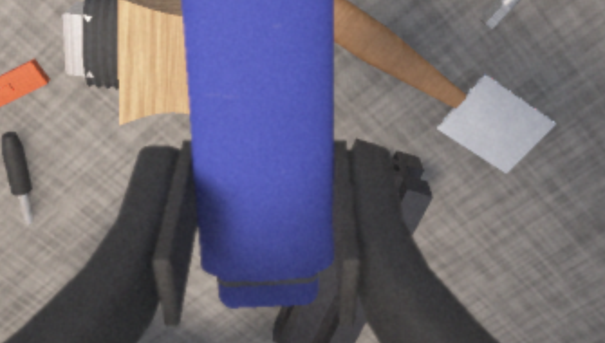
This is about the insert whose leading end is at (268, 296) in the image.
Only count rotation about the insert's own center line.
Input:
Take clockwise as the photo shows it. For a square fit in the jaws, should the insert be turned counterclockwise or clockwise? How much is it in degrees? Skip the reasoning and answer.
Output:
Clockwise, 3°
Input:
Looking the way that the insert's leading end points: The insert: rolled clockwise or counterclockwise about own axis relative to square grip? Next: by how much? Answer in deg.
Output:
Counterclockwise, 3°
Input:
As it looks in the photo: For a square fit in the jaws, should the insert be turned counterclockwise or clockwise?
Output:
Clockwise
